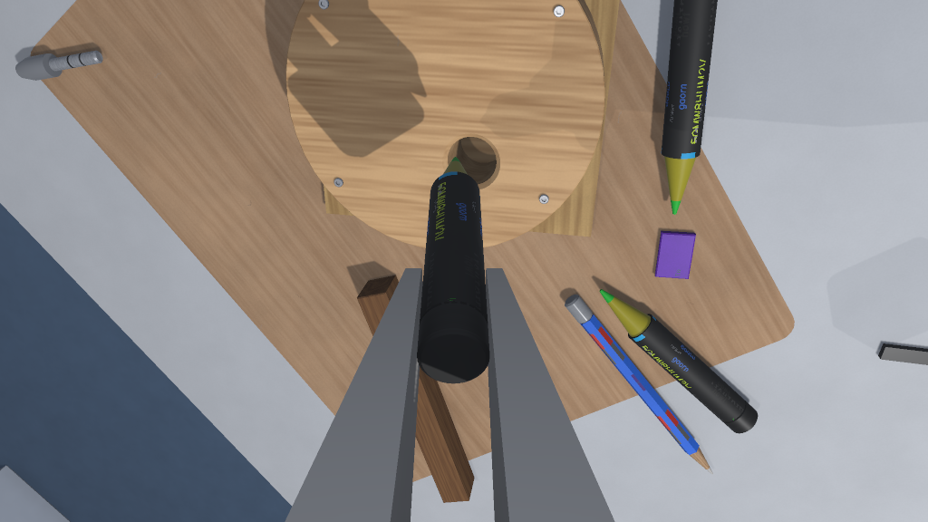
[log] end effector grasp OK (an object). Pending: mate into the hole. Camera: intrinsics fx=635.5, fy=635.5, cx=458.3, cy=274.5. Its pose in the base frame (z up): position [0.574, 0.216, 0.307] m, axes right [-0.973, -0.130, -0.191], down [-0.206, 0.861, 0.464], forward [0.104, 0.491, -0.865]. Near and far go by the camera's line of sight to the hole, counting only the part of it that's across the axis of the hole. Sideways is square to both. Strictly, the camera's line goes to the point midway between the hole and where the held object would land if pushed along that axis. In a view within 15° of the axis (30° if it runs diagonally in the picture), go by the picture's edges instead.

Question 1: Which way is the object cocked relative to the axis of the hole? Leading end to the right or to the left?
Left

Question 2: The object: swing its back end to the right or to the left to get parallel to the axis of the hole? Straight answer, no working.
Left

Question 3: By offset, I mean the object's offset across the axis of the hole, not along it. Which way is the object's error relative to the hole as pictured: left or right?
Left

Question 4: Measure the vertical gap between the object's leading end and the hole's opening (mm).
34 mm

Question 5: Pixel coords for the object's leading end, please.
(455, 159)

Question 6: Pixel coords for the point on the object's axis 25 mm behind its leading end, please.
(455, 188)

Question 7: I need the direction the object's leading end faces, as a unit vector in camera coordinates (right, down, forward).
[0.00, -0.56, 0.83]

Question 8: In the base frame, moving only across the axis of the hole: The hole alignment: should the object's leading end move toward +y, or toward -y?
+y

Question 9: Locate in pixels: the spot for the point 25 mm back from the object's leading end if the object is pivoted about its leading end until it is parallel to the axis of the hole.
(441, 181)

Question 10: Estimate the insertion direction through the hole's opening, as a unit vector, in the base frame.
[0.00, 0.00, -1.00]

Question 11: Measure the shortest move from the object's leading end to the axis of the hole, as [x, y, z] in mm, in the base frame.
[-1.8, 12.2, 0.0]

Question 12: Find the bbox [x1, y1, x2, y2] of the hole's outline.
[446, 138, 495, 186]

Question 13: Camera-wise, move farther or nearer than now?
Farther

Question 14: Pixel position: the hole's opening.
(471, 162)

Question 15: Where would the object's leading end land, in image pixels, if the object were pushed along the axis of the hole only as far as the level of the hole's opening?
(470, 134)
